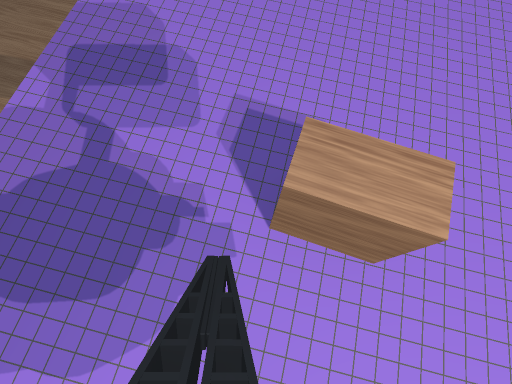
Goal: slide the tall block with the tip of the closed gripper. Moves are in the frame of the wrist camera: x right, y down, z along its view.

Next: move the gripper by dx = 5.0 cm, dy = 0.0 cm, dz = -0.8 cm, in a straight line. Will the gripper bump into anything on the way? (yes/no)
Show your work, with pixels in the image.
Path of the gripper's tip: (218, 262) to (352, 267)
Height above the table: 4.4 cm to 5.3 cm
Nothing is in the way.
Answer: no
